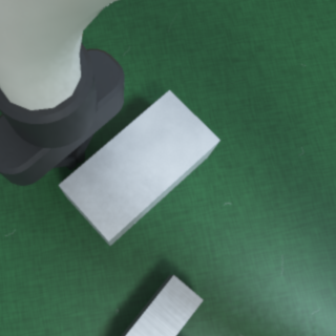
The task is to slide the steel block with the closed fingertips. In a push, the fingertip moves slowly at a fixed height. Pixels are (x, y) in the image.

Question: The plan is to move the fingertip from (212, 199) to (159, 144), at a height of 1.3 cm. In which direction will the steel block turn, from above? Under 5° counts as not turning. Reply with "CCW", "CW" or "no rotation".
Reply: CCW
